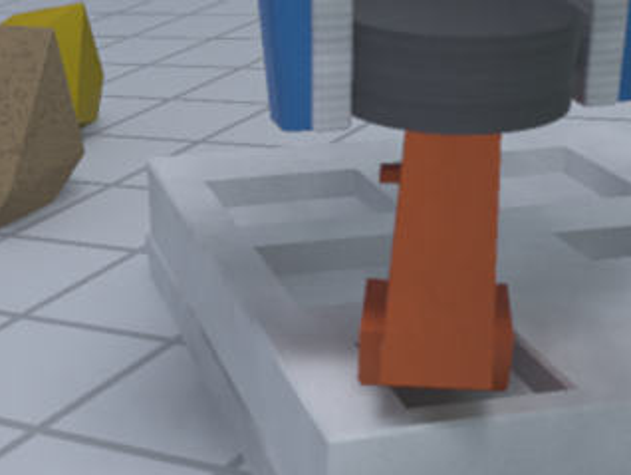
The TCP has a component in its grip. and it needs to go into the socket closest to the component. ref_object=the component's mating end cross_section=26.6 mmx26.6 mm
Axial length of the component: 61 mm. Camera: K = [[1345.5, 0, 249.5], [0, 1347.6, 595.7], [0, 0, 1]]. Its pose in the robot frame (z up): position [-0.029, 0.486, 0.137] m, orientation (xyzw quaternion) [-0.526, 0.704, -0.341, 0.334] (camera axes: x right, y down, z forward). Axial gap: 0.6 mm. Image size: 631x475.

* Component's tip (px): (432, 360)
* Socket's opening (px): (461, 365)
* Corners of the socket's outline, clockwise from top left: (359, 344), (507, 328), (572, 387), (409, 406)
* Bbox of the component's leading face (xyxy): [361, 331, 503, 391]
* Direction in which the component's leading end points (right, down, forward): [0.00, 0.84, 0.54]
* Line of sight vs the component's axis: 67 degrees
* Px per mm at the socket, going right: 5.5
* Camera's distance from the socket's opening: 25.6 cm
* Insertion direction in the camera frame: [0.02, 0.85, 0.53]
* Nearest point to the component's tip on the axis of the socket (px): (461, 361)
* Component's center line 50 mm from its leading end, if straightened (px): (446, 77)
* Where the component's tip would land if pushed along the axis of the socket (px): (432, 363)
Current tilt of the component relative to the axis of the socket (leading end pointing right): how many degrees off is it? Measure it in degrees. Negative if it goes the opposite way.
-1
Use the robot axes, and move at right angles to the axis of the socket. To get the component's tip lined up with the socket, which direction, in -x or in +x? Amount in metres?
-x, 0.002 m
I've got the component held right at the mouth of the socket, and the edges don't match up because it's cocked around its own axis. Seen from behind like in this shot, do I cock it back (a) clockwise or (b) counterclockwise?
b
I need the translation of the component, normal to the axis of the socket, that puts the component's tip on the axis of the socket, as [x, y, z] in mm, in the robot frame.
[-2.2, -5.0, -0.5]
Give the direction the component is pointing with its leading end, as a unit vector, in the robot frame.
[0.02, 0.11, -0.99]
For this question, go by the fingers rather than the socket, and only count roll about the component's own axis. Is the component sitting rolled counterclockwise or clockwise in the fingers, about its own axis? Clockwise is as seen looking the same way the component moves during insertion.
Clockwise
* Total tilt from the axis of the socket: 2 degrees
